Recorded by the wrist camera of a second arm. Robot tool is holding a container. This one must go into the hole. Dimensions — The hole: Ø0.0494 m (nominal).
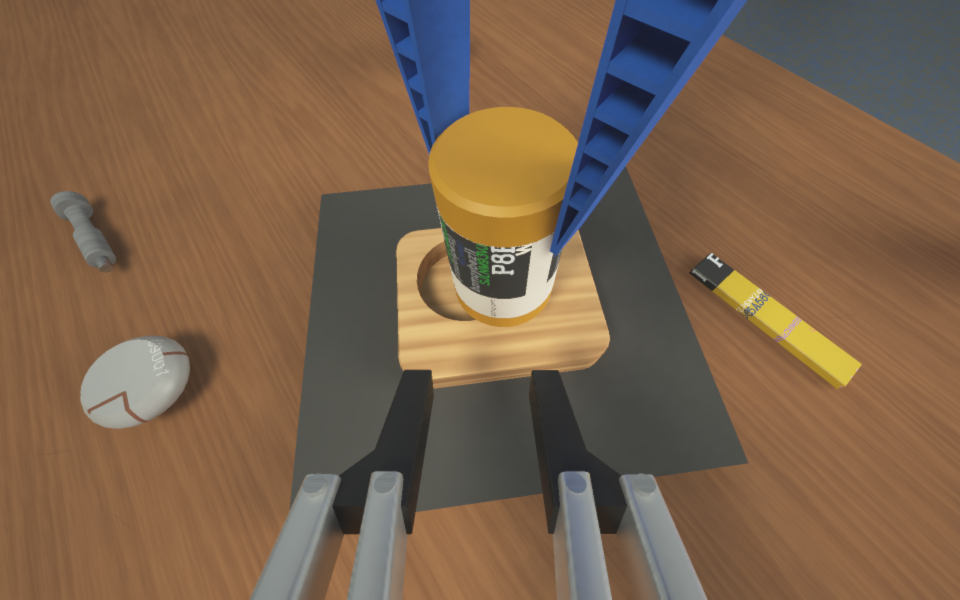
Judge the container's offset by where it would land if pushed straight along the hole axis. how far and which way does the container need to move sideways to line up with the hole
18.3 mm left
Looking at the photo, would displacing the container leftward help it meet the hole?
Yes
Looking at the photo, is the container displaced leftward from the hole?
No
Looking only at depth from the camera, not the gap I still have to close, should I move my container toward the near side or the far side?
Toward the far side.
